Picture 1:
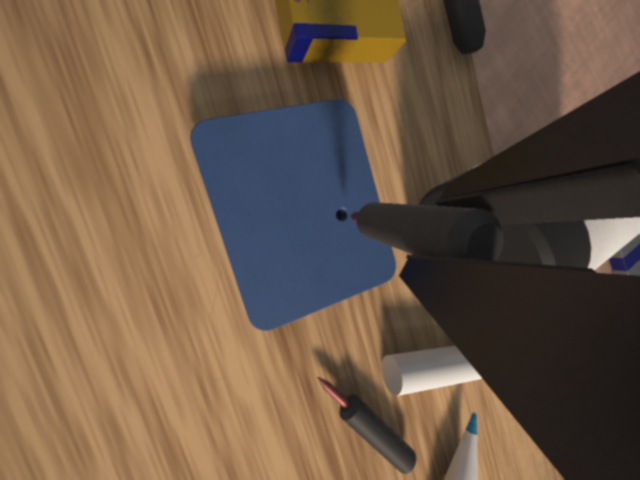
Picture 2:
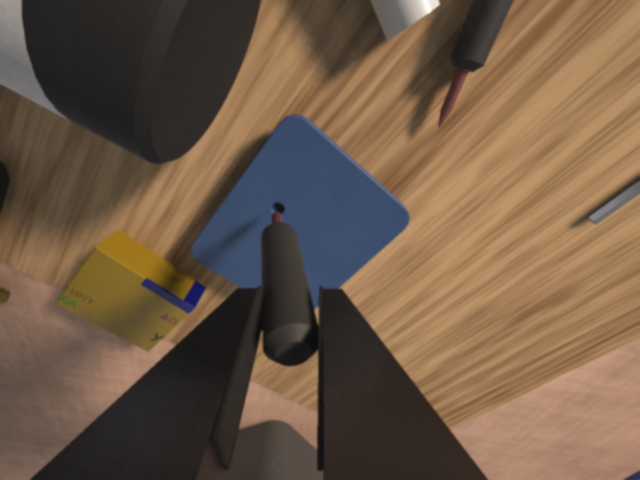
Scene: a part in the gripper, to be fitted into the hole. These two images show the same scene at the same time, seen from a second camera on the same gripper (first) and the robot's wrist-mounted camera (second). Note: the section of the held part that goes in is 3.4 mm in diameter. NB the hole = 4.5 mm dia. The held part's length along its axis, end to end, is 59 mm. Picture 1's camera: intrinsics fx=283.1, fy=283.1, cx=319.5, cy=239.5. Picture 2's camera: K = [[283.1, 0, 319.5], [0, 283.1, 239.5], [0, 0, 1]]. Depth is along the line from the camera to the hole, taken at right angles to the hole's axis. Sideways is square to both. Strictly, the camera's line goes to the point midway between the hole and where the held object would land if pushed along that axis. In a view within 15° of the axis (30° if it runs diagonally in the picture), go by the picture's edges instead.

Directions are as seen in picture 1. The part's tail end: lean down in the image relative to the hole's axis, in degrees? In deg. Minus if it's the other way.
8

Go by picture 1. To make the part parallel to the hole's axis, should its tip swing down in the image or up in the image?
Down

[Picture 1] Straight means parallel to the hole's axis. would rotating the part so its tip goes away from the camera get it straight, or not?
no
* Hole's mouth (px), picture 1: (341, 214)
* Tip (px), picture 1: (351, 215)
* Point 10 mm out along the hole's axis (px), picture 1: (354, 211)
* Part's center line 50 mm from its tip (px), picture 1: (444, 235)
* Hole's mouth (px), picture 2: (278, 208)
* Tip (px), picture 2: (275, 210)
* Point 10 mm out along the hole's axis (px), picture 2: (274, 221)
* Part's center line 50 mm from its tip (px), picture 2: (288, 314)
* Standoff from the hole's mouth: 5.0 mm
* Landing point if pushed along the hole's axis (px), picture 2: (277, 205)
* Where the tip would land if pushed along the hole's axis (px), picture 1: (345, 216)
